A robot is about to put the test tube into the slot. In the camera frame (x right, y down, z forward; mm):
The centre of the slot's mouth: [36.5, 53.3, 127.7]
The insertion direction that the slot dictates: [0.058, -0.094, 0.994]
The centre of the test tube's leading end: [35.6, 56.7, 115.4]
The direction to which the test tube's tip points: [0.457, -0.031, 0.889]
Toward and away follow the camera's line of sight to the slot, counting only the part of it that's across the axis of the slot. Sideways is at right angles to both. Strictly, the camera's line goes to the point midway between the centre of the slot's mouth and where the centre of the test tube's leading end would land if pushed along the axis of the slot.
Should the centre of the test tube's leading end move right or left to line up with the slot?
Right
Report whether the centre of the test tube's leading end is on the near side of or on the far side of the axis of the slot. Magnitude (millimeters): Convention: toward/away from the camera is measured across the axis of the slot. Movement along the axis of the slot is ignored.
2.0 mm to the far side
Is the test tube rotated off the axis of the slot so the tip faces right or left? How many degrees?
20° right
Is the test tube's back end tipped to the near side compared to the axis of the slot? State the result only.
Yes
